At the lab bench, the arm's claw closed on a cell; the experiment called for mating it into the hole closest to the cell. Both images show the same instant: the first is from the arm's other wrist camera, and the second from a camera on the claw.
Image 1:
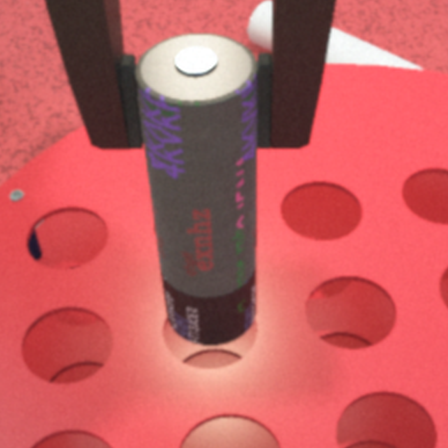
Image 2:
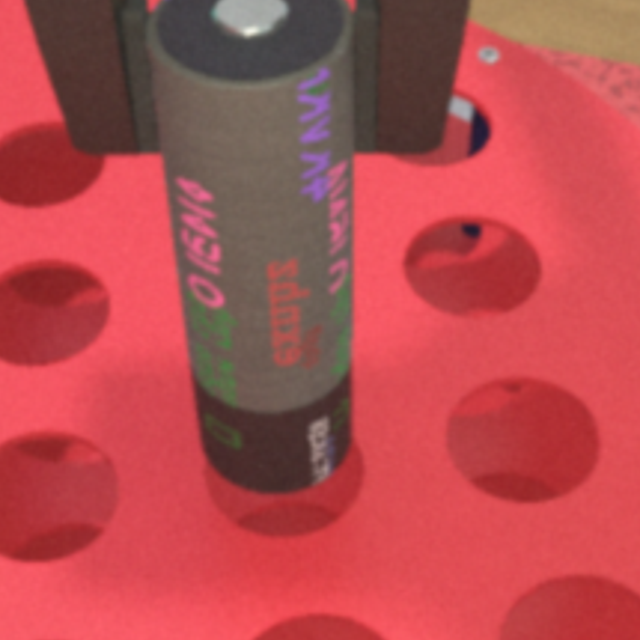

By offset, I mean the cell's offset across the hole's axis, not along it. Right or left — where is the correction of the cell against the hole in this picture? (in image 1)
Left

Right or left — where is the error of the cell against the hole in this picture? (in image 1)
Right

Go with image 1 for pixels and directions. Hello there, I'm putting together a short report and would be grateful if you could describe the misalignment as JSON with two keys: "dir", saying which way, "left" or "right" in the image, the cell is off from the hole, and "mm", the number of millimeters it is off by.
{"dir": "right", "mm": 0.7}
